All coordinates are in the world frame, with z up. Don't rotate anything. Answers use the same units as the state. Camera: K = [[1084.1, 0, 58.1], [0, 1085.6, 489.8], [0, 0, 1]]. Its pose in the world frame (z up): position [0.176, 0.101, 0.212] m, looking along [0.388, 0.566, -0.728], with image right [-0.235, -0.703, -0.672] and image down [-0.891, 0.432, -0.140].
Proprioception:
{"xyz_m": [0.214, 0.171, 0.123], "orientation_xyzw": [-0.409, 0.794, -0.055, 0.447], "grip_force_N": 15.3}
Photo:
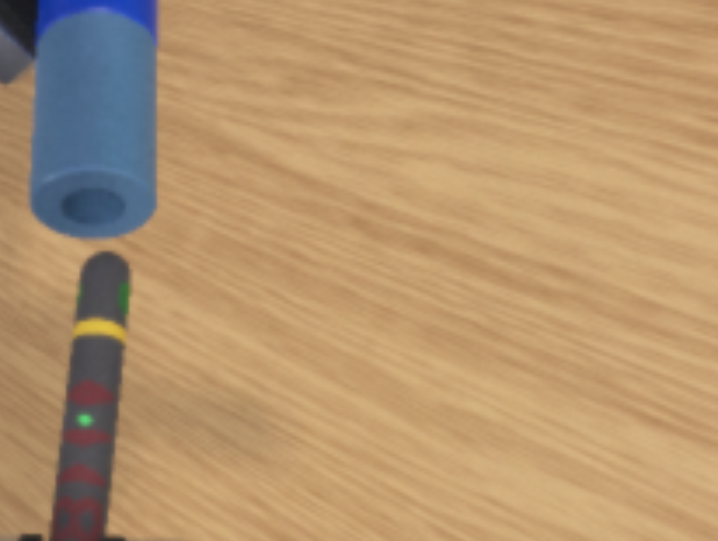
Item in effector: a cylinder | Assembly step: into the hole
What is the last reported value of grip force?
15.3 N

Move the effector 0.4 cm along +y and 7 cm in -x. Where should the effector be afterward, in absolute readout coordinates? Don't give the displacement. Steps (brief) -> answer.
Now at [0.214, 0.171, 0.123]
Move by [-0.070, 0.004, 0.000]
x: 0.214 - 0.070 = 0.144
y: 0.171 + 0.004 = 0.175
z: 0.123 + 0.000 = 0.123
Answer: [0.144, 0.175, 0.123]

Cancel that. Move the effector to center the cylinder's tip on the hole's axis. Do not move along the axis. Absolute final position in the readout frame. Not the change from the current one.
[0.214, 0.172, 0.125]
